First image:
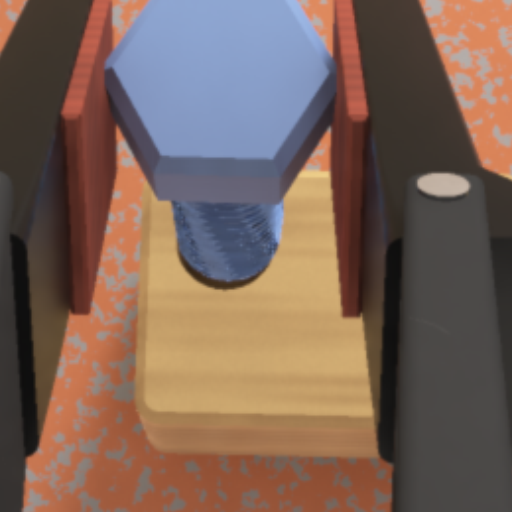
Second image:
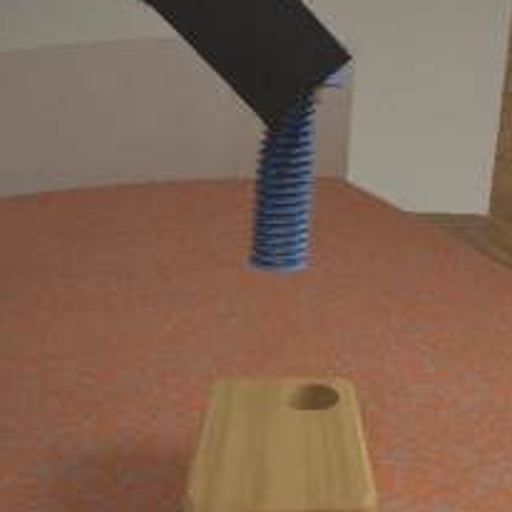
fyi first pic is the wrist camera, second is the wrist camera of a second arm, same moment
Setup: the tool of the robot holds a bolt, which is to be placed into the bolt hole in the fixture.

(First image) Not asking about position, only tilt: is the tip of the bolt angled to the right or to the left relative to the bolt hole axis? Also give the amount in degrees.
0°
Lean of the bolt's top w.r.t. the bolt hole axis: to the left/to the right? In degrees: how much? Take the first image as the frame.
0°
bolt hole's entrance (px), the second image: (310, 397)
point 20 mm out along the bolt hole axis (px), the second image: (311, 333)
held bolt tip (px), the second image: (277, 265)
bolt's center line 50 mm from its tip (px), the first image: (222, 101)
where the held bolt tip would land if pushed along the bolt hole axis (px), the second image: (277, 399)
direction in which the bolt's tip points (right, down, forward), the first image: [0.05, 0.39, 0.92]
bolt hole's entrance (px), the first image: (225, 241)
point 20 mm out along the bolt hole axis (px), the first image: (223, 208)
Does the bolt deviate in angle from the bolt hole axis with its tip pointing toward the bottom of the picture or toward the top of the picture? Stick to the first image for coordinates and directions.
down
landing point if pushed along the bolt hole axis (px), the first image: (231, 295)
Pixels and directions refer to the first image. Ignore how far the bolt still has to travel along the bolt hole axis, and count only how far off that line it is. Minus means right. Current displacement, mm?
-1 mm
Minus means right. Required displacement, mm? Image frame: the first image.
1 mm
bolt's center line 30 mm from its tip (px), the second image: (286, 153)
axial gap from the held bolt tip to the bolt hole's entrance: 40 mm
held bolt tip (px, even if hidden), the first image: (229, 232)
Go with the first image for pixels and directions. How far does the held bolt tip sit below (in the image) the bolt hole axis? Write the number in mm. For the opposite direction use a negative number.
10
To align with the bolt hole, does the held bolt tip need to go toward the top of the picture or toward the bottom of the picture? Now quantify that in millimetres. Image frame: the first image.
up, 10 mm
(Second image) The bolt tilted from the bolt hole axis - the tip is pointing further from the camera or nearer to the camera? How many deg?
0°
